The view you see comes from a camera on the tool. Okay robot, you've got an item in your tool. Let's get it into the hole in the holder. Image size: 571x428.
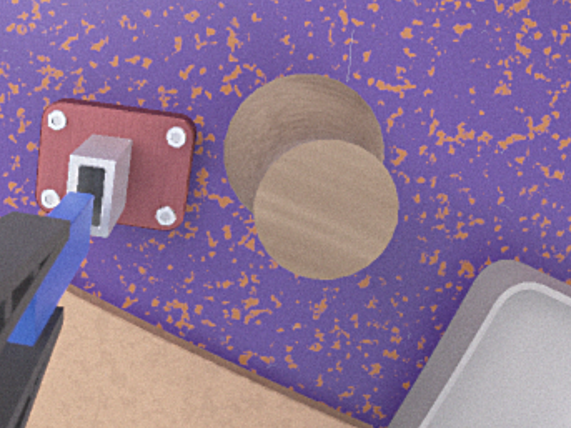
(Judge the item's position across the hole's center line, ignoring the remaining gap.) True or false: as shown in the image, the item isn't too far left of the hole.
False
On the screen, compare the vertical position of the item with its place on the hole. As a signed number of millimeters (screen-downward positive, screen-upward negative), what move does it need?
-4.7 mm
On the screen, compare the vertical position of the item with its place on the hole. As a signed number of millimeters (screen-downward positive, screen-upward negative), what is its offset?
+4.7 mm
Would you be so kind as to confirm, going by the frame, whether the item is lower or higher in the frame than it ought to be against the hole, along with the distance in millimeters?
Lower, 4.7 mm
